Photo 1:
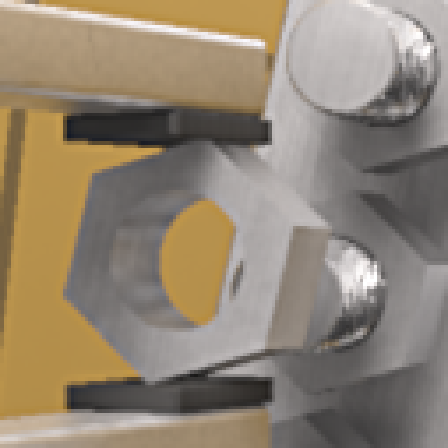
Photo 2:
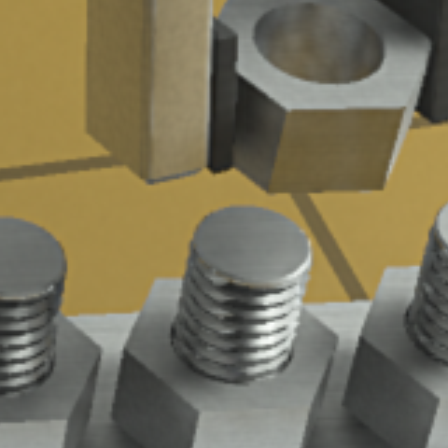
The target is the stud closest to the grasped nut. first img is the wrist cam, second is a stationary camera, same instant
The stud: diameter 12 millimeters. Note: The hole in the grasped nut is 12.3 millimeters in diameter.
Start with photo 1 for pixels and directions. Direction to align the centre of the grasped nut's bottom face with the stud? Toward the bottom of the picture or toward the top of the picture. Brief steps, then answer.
Leading end at (222, 262), stud at (284, 296)
Gap along the axis ≈ 12.3 mm
Pushed straight on, it lands at (271, 262)
Its miss has a component of 34.2 px toward the top of the picture
Scale that way ≈ 10.13 px/mm
Offset = 34.2 / 10.13 = 3.4 mm
=> Down
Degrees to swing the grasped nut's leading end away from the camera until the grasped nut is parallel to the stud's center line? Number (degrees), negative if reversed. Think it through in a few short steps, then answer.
Leading end at (222, 262)
10 mm back along its center line: (178, 260)
If it were straight, that would be at (178, 263)
The difference has a component of 0.1 px nearer to the camera
At about 10.81 px/mm, that's 0.1 / 10.81 = 0.0 mm
Its back end leans asin(0.0 / 10) = 0° that way
=> 0
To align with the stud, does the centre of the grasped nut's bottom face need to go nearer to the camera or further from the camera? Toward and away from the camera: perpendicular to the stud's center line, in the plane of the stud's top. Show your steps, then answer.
Photo 1: leading end at (222, 262), stud at (284, 296)
Photo 2: leading end at (297, 128), stud at (253, 242)
Let g be the gap along the axis, d the offset away from photo 1's camera, and s the offset downward in photo 1
s ≈ -3.4 mm
In photo 1 it looks 5.5 mm out along the axis: 0.35 g + 0.94 d + 0.02 s = 5.5
In photo 2 it looks 11.4 mm out along the axis: 0.76 g + 0.51 d - 0.4 s = 11.4
Solving: g = 12.3 mm, d = 1.3 mm
=> Nearer
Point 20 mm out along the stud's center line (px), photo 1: (203, 300)
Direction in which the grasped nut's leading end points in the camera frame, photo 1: [0.17, 0.01, 0.99]
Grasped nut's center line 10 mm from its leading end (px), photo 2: (318, 44)
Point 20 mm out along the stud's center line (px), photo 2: (287, 80)
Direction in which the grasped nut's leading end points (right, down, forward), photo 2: [-0.08, 0.74, 0.66]
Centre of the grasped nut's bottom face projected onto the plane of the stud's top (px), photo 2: (276, 226)
